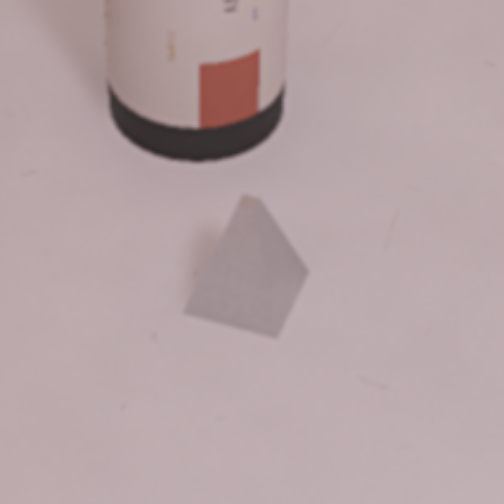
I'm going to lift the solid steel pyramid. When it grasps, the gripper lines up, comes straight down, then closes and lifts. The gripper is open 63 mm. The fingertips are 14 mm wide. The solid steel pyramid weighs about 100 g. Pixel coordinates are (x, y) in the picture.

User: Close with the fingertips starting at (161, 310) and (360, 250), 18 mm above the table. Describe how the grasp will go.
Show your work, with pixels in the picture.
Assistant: Way in: clear.
The fingers overlap it by 14 mm from their tips.
They meet a corner or a slope.
That's too steep for friction to hold.
Answer: It slips out as the fingers close.
